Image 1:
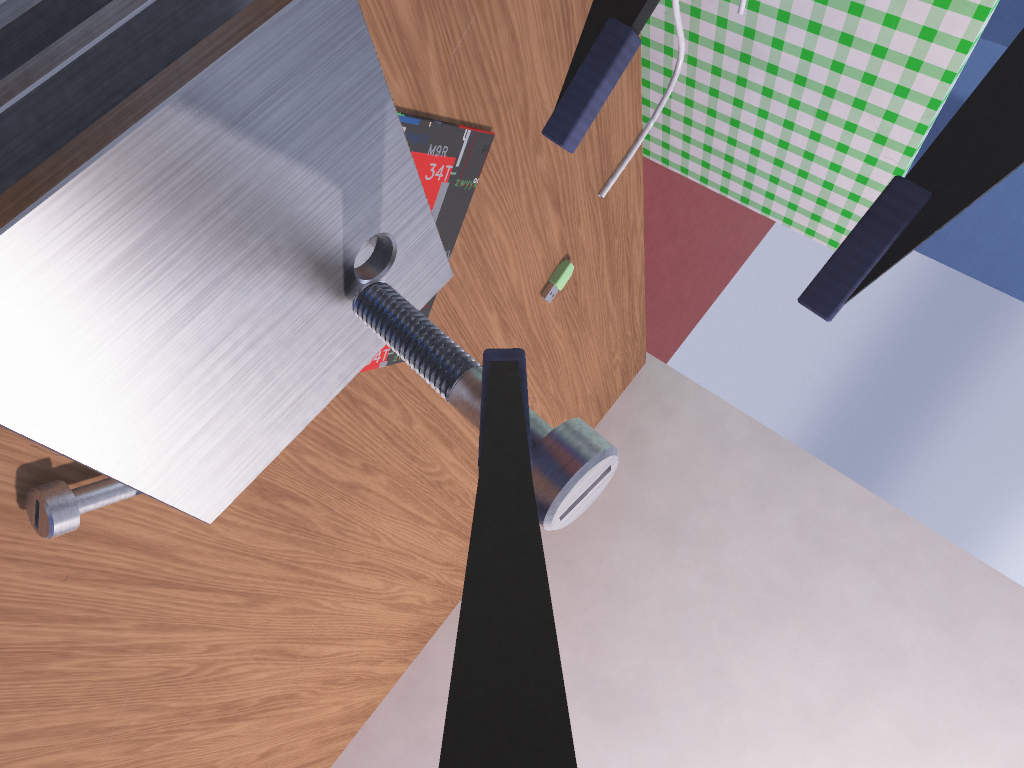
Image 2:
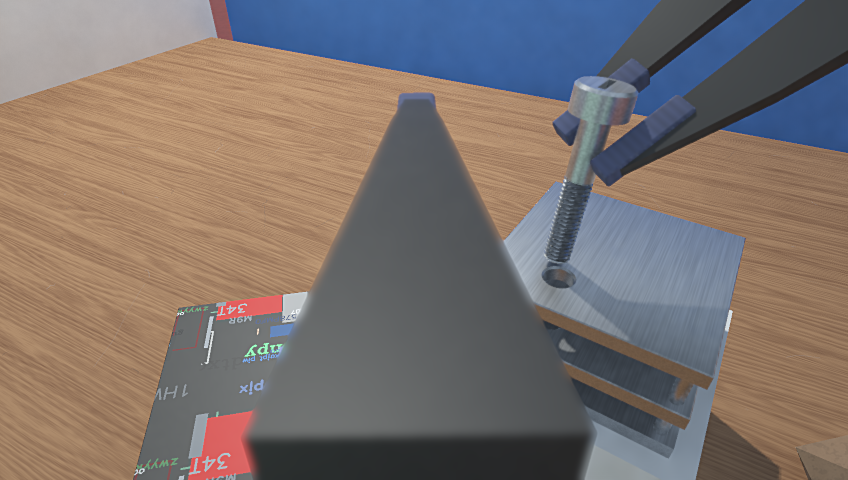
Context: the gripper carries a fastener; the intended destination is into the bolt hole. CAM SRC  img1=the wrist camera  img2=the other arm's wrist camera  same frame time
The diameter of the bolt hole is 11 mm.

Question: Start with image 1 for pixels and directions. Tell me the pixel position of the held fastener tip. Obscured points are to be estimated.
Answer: (370, 298)

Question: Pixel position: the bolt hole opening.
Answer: (376, 258)

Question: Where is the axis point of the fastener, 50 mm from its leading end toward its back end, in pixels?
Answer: (531, 443)

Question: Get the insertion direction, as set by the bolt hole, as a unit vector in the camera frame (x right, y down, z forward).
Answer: [-0.76, -0.54, 0.37]

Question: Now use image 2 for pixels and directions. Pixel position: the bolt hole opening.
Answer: (558, 277)

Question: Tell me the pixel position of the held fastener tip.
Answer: (556, 256)

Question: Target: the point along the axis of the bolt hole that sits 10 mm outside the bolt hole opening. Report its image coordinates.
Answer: (563, 255)

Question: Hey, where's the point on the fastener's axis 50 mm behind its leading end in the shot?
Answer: (594, 127)

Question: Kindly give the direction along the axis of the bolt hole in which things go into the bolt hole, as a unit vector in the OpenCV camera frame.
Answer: [-0.01, 0.80, 0.60]

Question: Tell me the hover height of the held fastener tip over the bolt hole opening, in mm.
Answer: 3.2 mm

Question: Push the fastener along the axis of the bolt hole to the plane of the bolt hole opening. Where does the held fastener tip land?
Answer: (554, 263)

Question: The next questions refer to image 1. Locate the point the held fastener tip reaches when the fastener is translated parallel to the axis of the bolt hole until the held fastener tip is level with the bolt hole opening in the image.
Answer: (360, 291)

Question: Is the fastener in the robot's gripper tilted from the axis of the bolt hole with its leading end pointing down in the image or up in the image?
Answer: Up

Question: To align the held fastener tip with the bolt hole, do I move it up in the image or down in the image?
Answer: Up

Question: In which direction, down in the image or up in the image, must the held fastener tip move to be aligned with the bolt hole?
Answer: Up

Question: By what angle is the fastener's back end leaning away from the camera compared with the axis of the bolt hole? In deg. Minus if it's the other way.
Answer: -4

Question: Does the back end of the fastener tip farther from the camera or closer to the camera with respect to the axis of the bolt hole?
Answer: Closer
